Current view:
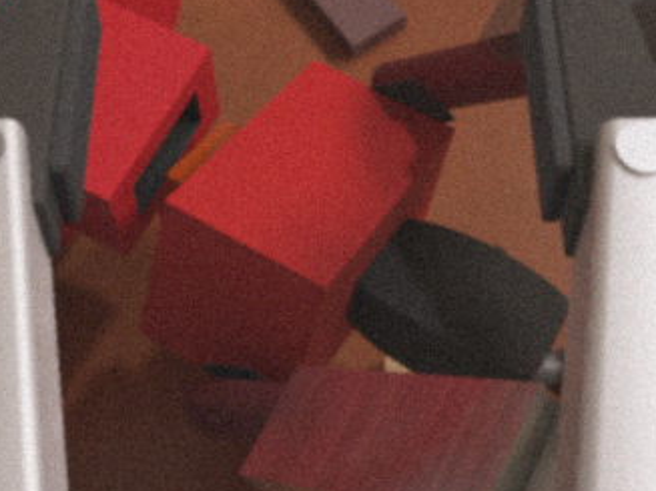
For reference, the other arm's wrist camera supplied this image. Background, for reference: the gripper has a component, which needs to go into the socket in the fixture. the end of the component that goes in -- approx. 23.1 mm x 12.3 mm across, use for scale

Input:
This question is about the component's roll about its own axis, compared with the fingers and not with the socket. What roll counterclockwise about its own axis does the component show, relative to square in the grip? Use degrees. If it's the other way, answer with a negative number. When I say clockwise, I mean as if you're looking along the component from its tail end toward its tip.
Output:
-26.8

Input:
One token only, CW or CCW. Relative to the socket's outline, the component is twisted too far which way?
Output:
CW

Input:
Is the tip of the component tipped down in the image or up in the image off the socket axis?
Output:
Up

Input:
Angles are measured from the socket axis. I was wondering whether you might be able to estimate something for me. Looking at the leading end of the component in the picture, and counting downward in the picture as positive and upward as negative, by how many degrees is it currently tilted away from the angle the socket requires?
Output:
-2.1°

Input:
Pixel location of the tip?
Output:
x=191, y=168

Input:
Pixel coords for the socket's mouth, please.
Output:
x=168, y=153

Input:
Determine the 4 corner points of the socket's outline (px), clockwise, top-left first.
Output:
x=195, y=93, x=200, y=122, x=142, y=213, x=133, y=186

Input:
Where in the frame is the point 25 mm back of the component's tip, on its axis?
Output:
x=297, y=224

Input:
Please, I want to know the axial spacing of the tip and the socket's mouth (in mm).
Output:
4.9

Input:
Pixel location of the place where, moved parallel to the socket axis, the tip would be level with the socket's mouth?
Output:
x=170, y=158

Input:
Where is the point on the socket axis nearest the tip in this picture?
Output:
x=189, y=163

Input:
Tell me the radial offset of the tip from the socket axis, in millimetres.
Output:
2.7
